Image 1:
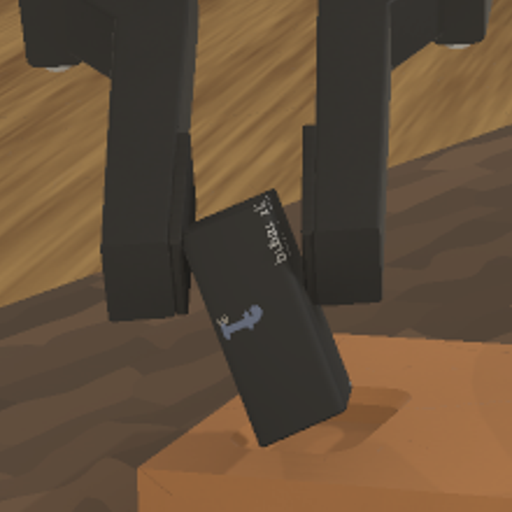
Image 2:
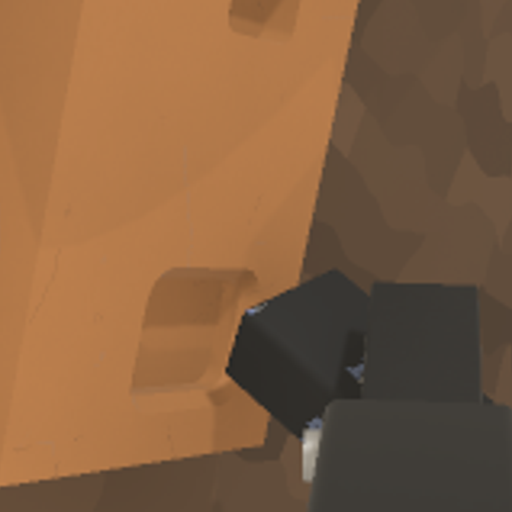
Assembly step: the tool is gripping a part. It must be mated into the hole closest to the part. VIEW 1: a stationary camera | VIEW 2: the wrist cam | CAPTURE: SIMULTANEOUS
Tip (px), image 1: (308, 417)
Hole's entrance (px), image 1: (323, 417)
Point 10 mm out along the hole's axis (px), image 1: (320, 342)
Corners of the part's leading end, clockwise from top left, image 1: (270, 423), (354, 386), (347, 411), (259, 450)
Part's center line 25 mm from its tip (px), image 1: (236, 232)
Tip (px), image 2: (281, 320)
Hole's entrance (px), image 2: (198, 339)
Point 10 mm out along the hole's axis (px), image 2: (266, 361)
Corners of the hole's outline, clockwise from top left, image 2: (160, 282), (255, 283), (232, 391), (136, 400)
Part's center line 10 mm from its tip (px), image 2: (336, 368)
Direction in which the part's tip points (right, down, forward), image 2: [-0.72, -0.63, 0.29]
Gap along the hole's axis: 4.2 mm
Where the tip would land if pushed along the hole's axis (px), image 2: (253, 311)
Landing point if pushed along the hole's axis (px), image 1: (309, 450)
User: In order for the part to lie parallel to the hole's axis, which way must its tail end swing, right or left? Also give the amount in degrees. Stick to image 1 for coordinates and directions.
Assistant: Right, 19.2 degrees
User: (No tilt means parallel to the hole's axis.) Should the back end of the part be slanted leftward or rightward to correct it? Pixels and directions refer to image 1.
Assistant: It should be slanted rightward.
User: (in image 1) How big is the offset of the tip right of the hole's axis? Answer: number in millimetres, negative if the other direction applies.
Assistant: -1.9
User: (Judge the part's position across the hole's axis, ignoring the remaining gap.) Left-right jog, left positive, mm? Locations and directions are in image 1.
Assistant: -1.9 mm
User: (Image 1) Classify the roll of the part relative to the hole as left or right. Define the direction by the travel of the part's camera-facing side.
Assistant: Right
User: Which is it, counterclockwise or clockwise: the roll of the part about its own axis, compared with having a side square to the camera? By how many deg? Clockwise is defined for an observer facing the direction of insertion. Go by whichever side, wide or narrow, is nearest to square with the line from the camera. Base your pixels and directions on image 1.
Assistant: Clockwise, 7.0 degrees
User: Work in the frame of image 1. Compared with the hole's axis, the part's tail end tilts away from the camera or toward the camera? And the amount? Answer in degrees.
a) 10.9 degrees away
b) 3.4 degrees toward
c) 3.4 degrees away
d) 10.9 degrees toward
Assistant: a
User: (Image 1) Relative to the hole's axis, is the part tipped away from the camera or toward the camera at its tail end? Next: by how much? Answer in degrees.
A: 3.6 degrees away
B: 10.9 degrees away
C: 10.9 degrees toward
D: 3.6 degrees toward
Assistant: B
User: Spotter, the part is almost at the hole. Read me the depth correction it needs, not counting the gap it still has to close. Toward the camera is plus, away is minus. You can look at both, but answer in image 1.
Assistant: -11.7 mm
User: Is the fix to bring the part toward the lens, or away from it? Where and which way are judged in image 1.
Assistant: Away from the lens, 11.7 mm.
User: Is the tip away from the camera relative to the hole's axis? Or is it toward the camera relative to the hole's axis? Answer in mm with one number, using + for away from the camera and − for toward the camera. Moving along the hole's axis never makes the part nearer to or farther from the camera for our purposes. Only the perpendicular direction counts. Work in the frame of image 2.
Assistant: 10.5
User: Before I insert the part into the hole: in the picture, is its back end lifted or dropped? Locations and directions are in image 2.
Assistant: Dropped
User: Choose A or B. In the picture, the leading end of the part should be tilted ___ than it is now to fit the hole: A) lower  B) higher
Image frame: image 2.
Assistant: A
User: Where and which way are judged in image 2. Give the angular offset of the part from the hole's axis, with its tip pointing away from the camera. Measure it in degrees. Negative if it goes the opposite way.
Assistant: -3.4
